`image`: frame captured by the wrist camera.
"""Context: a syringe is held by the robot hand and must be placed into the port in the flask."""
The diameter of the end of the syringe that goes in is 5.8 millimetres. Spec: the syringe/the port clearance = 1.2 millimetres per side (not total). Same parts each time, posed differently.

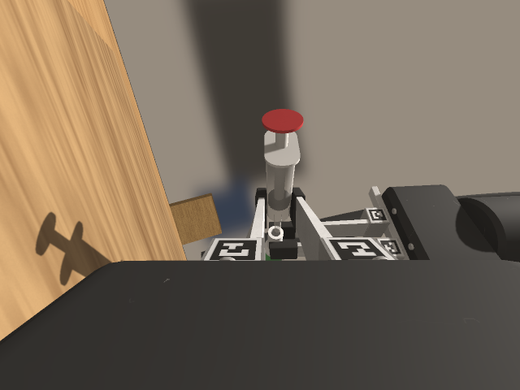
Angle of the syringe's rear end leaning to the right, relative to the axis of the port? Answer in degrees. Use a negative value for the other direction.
-2
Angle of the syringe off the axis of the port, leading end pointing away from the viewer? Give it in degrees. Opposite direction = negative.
0
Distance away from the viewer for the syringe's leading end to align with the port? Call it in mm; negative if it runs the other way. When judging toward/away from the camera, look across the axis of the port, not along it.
4
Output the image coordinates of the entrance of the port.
(275, 232)
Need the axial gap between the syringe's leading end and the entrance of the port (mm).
9 mm

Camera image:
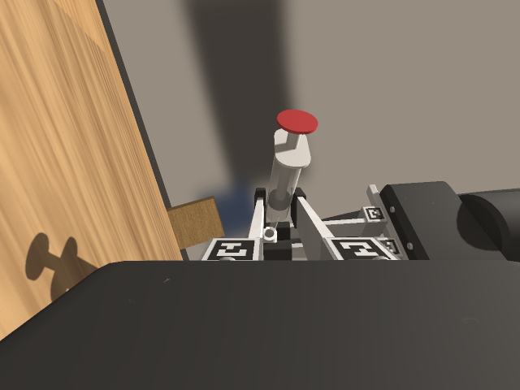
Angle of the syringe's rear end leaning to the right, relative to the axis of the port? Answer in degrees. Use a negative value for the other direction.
5
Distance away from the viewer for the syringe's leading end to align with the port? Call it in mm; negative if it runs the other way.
0
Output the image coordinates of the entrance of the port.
(269, 233)
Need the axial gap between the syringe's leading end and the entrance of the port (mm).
4 mm

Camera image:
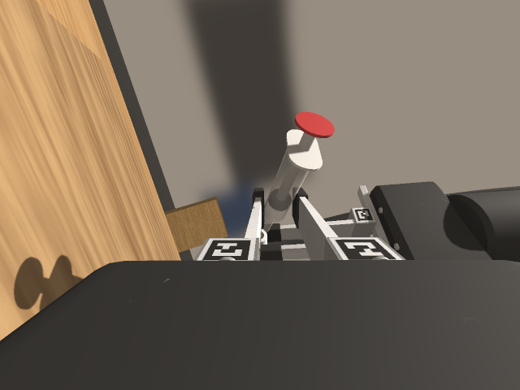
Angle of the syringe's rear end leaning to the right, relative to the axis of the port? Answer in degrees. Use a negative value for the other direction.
15
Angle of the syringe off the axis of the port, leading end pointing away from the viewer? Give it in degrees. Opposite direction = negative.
1
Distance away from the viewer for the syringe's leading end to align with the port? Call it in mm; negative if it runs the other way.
0
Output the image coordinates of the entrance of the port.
(259, 235)
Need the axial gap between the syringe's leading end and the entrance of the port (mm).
9 mm

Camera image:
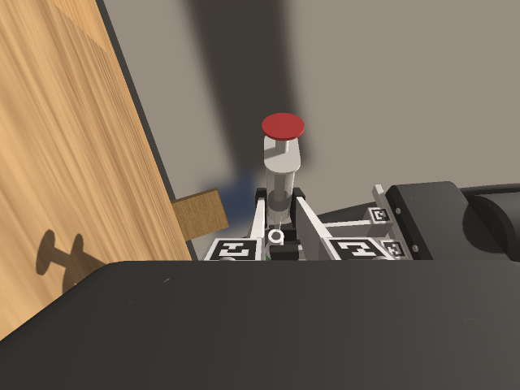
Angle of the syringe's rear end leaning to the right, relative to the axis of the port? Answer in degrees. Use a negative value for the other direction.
0
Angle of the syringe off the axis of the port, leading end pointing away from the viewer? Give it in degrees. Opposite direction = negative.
1
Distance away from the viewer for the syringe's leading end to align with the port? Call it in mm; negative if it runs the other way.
-2
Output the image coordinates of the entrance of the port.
(276, 235)
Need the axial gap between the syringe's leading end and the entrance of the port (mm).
9 mm

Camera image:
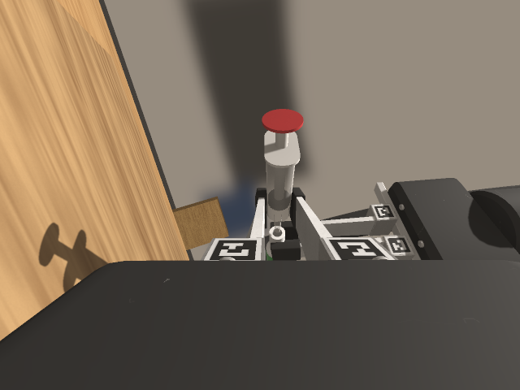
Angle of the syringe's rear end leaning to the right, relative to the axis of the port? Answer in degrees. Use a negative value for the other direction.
0
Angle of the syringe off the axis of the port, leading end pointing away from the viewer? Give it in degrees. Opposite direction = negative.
0
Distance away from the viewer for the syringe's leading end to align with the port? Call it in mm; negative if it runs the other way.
0
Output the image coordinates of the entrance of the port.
(277, 232)
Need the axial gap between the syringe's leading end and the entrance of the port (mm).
3 mm

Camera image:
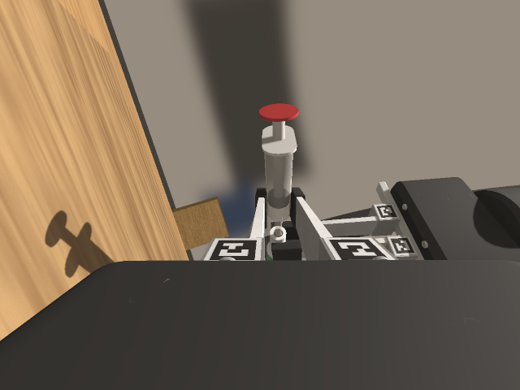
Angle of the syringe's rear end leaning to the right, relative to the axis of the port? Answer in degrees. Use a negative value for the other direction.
-2
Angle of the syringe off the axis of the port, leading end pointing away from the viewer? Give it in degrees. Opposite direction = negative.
-7
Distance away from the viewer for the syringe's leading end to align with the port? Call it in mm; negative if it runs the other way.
2
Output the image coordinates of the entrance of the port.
(278, 232)
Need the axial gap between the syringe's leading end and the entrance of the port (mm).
1 mm
